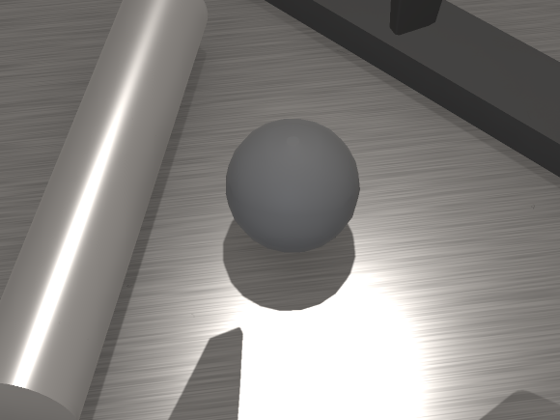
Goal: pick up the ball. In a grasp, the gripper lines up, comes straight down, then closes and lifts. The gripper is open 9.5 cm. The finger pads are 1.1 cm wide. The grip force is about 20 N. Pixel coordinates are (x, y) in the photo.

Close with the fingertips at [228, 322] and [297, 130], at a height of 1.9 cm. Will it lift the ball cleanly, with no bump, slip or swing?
Yes.
